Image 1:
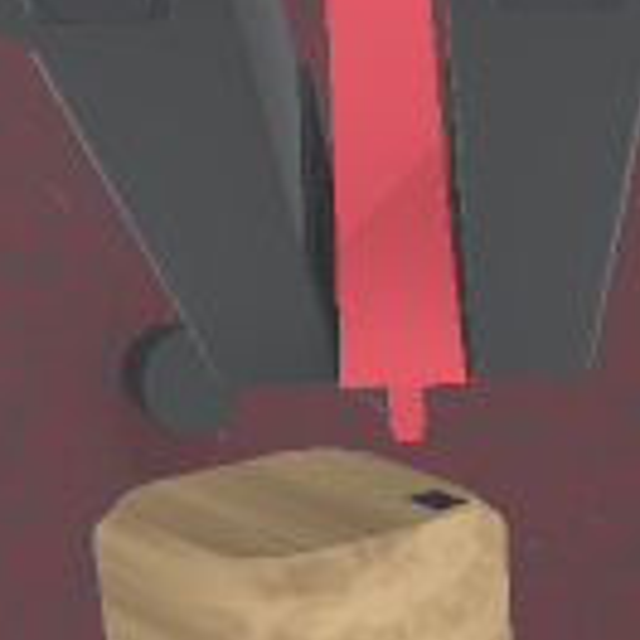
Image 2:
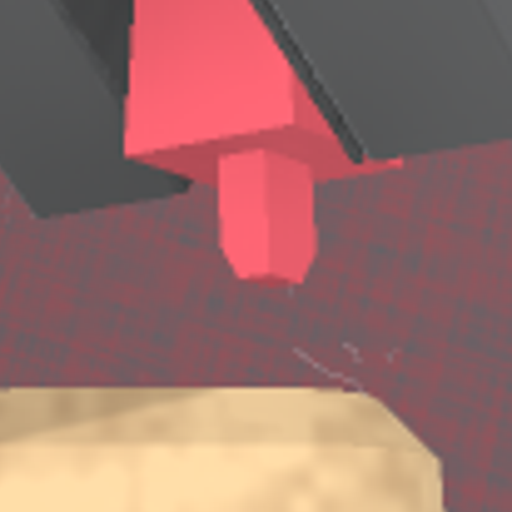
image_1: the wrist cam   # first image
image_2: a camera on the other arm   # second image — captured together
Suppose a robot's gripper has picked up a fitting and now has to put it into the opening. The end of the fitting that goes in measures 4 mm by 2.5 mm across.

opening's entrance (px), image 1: [436, 500]
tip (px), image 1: [409, 436]
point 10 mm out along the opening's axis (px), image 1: [428, 371]
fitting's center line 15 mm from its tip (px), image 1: [396, 236]
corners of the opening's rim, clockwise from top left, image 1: [403, 498], [435, 489], [470, 502], [437, 511]
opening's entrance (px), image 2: [304, 400]
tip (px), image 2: [270, 281]
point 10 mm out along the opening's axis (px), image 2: [291, 155]
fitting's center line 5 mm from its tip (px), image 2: [265, 164]
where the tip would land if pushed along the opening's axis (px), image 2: [275, 405]
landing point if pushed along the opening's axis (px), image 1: [413, 499]
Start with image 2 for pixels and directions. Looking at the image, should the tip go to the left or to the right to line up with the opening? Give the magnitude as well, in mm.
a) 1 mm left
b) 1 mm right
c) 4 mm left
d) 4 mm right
b
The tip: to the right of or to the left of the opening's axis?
left
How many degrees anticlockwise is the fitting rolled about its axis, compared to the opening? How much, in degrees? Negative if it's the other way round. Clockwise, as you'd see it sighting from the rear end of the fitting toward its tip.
-36
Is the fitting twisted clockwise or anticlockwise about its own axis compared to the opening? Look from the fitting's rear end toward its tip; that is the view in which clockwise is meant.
clockwise
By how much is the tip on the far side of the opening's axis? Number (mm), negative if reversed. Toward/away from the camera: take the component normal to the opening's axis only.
1
